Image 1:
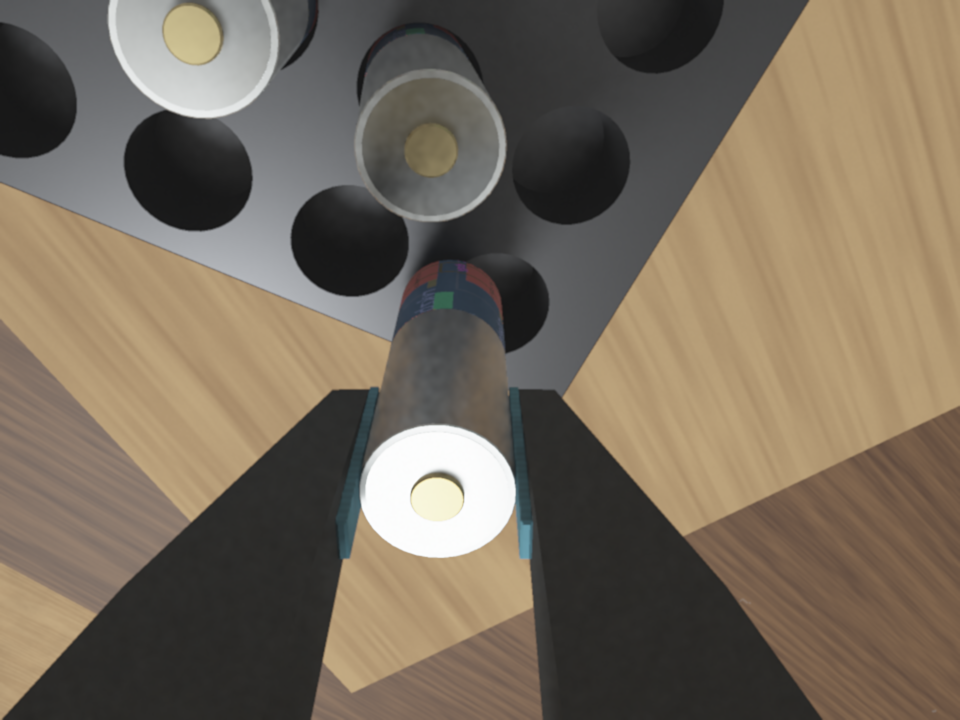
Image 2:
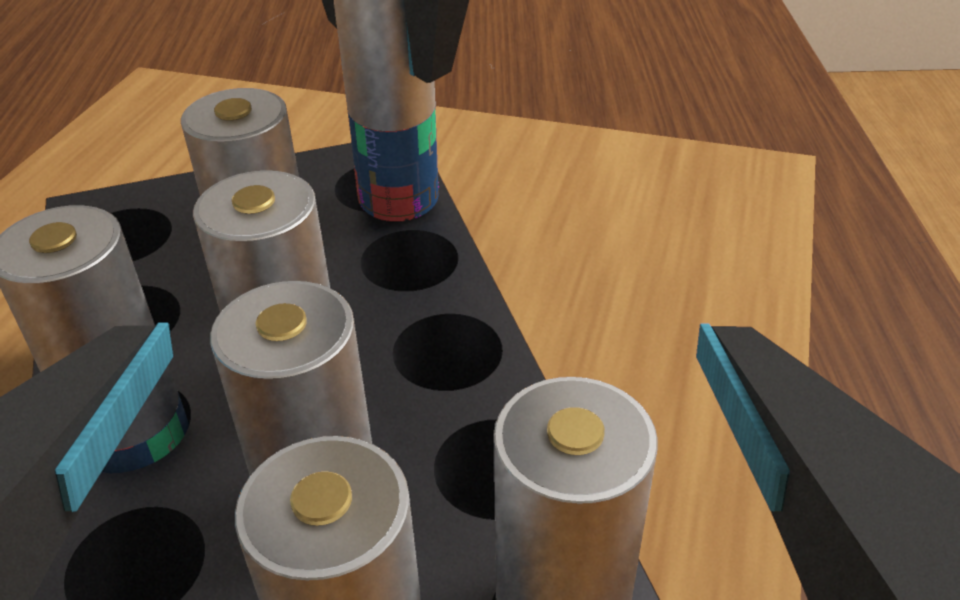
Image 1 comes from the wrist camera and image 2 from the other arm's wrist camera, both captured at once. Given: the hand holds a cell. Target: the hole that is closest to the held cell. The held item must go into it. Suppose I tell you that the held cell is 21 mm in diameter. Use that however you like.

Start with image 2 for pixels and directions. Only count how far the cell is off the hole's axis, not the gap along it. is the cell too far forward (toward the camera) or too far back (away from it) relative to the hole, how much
too far forward, 8.0 mm

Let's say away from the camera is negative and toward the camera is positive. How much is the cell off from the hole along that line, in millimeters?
+8.0 mm

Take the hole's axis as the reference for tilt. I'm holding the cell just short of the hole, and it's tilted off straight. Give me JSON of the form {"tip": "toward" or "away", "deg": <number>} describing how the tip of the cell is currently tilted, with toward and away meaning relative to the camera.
{"tip": "away", "deg": 6}
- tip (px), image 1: [451, 307]
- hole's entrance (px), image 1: [494, 306]
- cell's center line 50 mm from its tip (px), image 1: [442, 422]
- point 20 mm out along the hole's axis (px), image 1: [505, 347]
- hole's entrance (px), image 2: [378, 186]
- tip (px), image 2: [398, 195]
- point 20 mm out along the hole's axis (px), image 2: [371, 120]
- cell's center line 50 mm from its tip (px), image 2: [384, 21]
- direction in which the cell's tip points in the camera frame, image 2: [0.00, 0.68, 0.73]
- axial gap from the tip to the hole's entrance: 2.1 mm
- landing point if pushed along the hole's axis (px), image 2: [399, 201]
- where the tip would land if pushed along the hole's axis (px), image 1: [450, 303]
